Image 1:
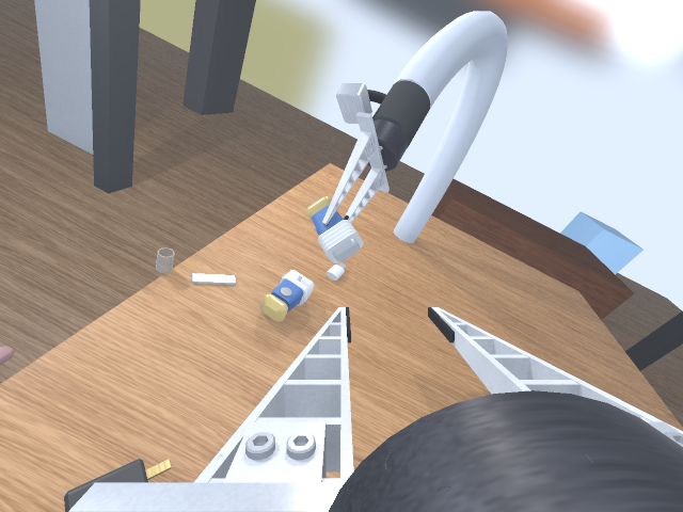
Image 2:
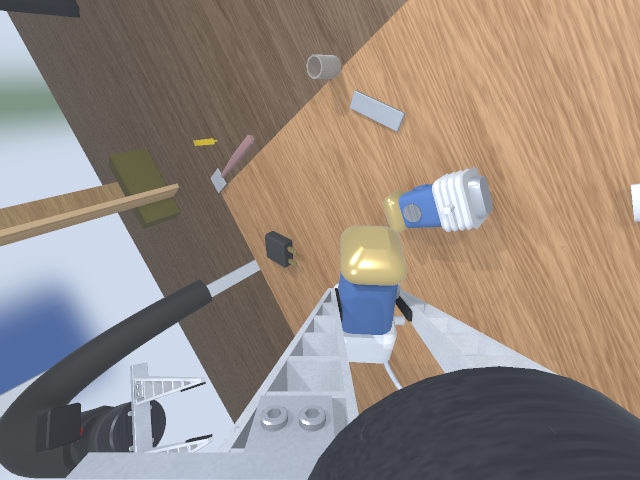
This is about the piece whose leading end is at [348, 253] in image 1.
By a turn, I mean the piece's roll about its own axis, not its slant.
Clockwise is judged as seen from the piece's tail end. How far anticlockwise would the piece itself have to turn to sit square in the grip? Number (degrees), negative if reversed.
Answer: 3
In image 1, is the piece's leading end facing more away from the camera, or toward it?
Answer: toward
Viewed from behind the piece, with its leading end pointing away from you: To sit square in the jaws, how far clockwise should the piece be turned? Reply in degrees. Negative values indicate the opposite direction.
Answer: -3
